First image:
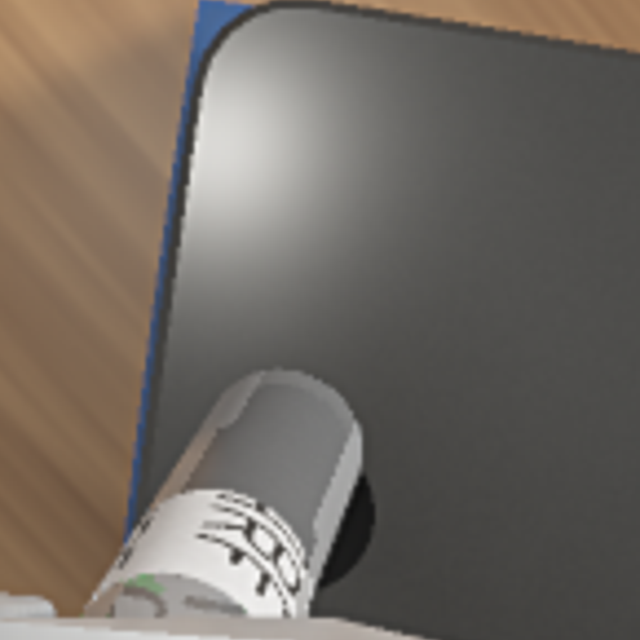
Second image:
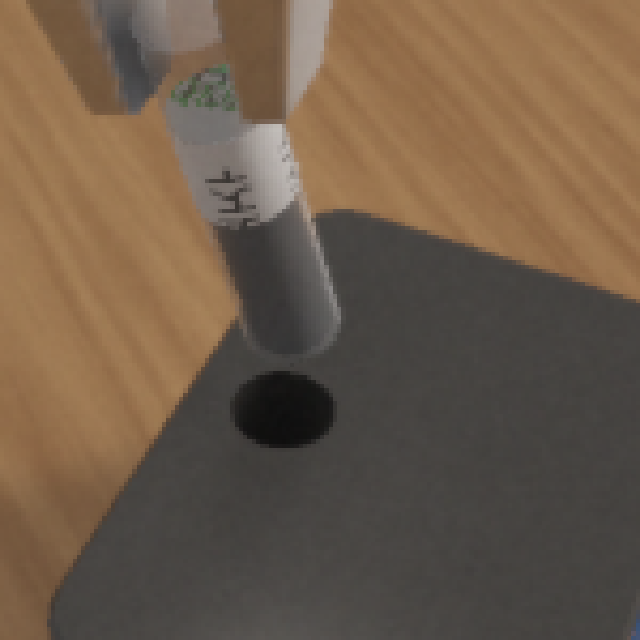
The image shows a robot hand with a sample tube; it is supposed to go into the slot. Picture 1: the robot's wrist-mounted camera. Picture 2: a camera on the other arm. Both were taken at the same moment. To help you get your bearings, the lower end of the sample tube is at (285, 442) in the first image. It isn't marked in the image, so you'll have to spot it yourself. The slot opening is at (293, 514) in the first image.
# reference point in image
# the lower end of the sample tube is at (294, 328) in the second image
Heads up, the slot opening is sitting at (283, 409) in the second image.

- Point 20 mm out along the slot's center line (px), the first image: (303, 559)
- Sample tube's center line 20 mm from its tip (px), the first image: (241, 529)
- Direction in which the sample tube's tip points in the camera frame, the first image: [-0.04, -0.27, 0.96]
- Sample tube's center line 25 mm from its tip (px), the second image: (254, 211)
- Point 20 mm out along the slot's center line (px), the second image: (289, 306)
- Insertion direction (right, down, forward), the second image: [-0.05, 0.66, 0.75]
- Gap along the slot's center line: 8 mm
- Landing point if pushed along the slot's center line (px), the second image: (291, 370)
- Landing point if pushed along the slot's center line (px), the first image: (282, 428)

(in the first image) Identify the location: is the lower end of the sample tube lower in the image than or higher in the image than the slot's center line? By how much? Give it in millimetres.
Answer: Higher, 8 mm

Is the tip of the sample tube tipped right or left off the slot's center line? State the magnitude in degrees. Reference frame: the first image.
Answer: Right, 12 deg

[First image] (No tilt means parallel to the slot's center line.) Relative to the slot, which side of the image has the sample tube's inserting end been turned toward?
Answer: Right

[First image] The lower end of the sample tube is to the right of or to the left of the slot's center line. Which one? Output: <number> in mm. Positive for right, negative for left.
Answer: -1

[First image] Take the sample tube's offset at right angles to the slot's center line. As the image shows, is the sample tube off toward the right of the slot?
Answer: No

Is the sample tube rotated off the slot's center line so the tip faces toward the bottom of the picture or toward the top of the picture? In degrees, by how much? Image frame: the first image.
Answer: Up, 11 deg
